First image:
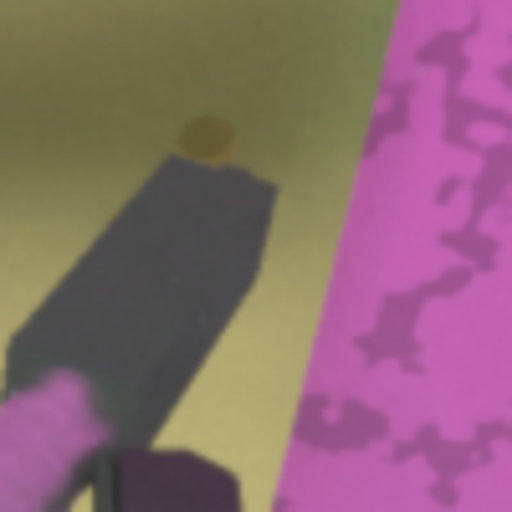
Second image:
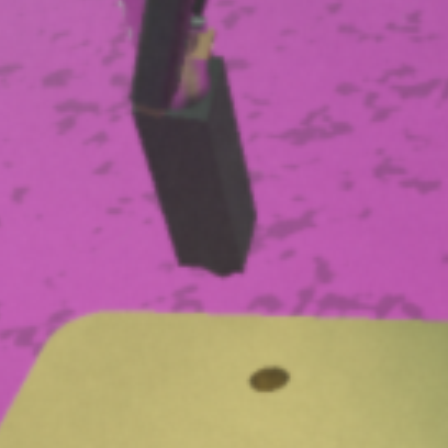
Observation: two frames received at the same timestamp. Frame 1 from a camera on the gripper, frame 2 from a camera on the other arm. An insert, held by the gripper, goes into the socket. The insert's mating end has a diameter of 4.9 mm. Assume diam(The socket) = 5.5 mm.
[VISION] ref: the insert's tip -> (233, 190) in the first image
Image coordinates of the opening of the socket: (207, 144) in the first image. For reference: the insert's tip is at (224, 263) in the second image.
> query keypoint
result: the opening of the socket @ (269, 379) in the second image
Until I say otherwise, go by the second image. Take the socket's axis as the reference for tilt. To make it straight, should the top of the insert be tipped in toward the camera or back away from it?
It should be tipped 22 degrees back away from the camera.
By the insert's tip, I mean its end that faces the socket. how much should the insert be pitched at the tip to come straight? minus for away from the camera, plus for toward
+22°
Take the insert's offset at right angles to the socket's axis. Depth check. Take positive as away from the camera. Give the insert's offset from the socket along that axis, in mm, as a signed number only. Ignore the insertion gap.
+1
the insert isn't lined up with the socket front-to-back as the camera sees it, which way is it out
back, away from the camera
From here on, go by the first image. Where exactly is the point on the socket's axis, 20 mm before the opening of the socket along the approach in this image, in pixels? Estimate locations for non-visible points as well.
(225, 224)
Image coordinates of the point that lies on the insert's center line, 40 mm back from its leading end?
(36, 456)
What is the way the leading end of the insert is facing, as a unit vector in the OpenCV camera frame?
[0.41, -0.48, 0.77]
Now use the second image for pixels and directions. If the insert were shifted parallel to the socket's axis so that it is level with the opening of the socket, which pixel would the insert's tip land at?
(251, 377)
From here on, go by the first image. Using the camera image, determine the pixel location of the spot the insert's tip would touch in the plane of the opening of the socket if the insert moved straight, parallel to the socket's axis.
(215, 117)
